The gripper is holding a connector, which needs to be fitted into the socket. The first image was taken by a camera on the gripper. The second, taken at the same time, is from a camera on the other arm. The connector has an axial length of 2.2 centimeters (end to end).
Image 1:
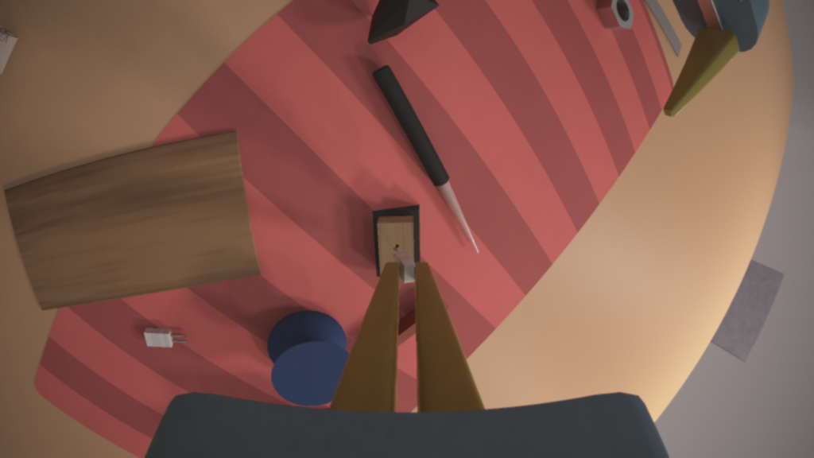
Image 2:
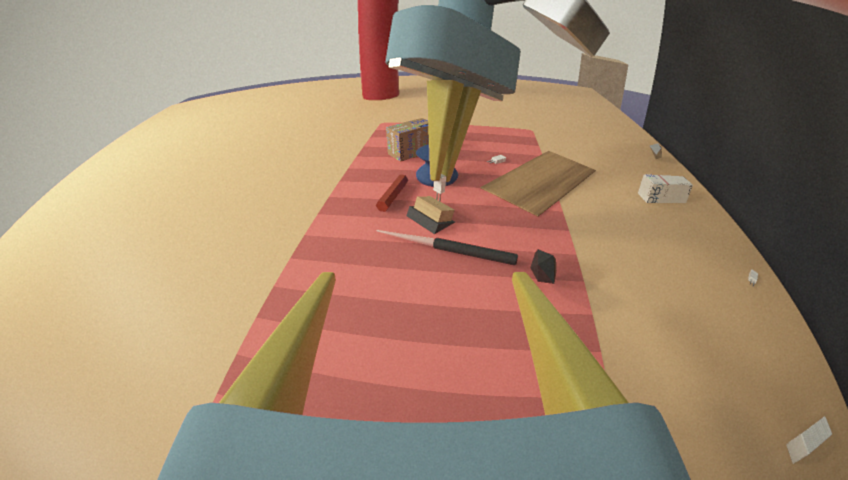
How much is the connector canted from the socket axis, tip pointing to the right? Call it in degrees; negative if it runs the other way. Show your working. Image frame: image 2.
Tip at [438, 200]
10 mm back along its center line: [439, 189]
If it were straight, that would be at [441, 188]
The difference has a component of 2.3 px to the left
At about 1.28 px/mm, that's 2.3 / 1.28 = 1.8 mm
Its back end leans asin(1.8 / 10) = 10° that way, so its tip points to the right
=> 10
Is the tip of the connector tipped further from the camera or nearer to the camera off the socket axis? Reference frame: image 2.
further
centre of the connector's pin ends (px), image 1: [394, 252]
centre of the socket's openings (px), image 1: [397, 249]
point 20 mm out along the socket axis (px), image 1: [395, 269]
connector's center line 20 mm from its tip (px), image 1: [407, 270]
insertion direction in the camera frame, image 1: [0.00, -0.33, 0.94]
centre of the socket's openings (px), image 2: [436, 203]
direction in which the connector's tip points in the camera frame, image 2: [-0.05, 0.81, 0.58]
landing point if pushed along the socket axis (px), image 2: [437, 203]
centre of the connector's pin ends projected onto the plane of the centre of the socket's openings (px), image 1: [395, 249]
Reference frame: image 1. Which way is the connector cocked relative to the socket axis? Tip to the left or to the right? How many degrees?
left, 17 deg
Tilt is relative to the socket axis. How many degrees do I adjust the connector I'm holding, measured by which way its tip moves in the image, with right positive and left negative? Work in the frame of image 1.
17°
